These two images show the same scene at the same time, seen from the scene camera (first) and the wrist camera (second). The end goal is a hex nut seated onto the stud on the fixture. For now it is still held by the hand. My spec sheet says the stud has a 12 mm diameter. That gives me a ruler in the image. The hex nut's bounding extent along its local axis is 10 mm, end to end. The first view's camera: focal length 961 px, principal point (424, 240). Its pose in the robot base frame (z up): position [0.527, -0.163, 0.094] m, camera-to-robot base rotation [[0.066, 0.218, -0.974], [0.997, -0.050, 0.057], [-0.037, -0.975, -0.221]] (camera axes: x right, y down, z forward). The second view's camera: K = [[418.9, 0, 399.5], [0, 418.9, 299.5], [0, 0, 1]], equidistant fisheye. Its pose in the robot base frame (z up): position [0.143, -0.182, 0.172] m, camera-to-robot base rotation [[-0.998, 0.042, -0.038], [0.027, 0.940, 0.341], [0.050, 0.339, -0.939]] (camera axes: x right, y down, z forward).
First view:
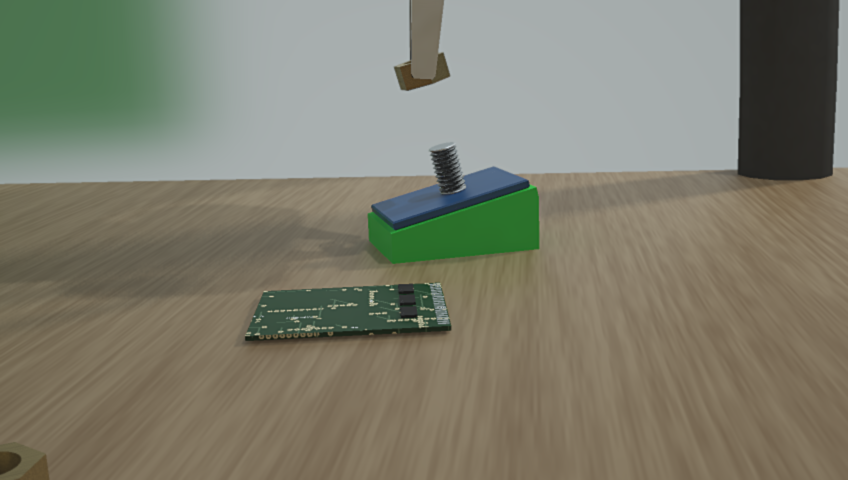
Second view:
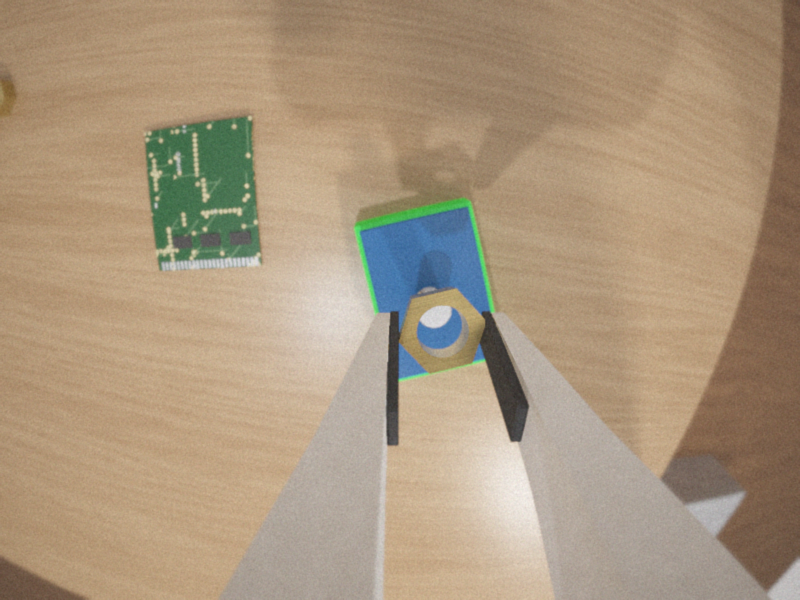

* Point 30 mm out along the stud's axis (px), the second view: (443, 328)
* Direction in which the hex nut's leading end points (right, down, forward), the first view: [0.29, 0.92, 0.25]
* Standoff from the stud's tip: 27 mm
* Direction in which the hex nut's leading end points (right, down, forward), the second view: [-0.02, -0.09, 1.00]
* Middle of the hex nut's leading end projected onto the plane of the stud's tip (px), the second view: (431, 310)
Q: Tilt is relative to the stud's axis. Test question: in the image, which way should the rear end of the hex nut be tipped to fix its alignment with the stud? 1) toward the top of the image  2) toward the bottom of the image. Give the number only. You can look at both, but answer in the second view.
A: 2
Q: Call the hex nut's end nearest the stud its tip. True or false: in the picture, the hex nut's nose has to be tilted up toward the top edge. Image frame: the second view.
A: True
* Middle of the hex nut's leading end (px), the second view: (438, 325)
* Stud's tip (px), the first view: (441, 146)
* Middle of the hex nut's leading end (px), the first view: (425, 83)
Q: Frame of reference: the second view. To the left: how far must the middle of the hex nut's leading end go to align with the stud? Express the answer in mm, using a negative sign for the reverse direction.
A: -1
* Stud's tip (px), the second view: (434, 310)
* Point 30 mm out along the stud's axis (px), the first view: (424, 76)
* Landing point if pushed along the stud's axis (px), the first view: (441, 146)
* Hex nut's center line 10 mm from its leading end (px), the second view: (442, 331)
